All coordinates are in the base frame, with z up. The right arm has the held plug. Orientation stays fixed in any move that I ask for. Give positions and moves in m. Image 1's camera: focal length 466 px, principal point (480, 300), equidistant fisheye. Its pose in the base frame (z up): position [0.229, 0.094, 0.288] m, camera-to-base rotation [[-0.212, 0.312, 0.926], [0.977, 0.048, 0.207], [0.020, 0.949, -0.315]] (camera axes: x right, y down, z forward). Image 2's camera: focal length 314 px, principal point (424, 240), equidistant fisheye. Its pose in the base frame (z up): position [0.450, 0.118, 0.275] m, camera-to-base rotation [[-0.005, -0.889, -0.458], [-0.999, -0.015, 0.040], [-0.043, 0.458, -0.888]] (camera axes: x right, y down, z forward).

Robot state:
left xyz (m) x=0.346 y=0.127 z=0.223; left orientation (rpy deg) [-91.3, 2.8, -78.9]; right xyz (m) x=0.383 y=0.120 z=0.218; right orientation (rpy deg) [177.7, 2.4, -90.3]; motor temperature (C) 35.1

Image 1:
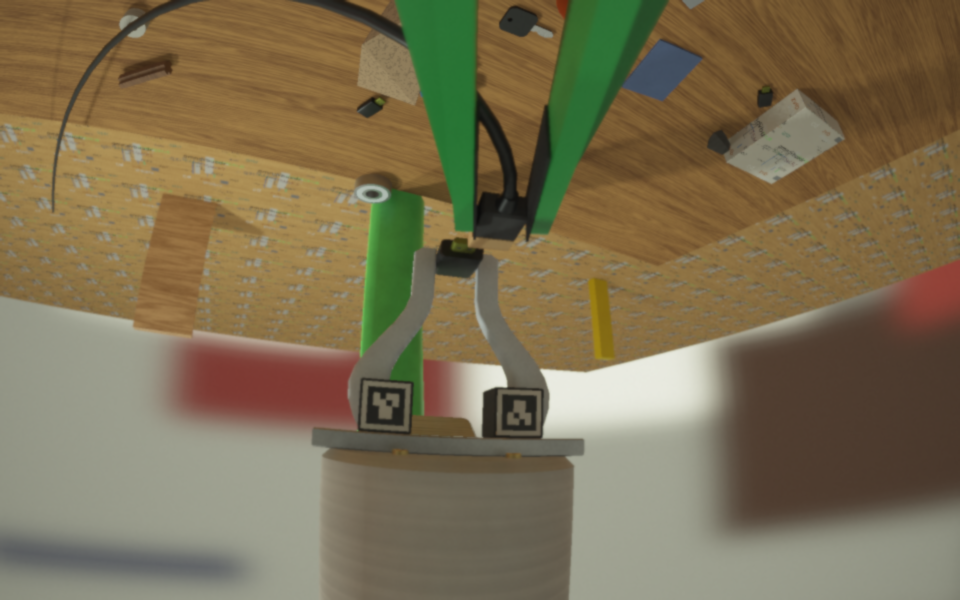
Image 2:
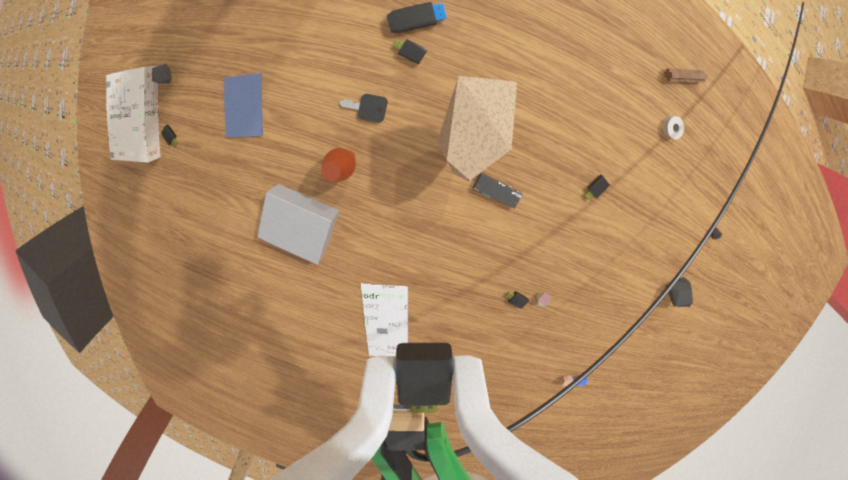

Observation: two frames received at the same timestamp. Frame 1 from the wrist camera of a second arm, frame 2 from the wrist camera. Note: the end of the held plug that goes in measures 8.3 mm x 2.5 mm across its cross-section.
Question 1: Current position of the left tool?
x=0.346 y=0.127 z=0.223

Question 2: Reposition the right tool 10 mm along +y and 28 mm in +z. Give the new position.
x=0.383 y=0.130 z=0.246

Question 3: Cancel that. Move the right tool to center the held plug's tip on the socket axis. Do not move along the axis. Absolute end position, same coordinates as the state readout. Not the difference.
x=0.383 y=0.127 z=0.217

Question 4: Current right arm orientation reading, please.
[177.7, 2.4, -90.3]
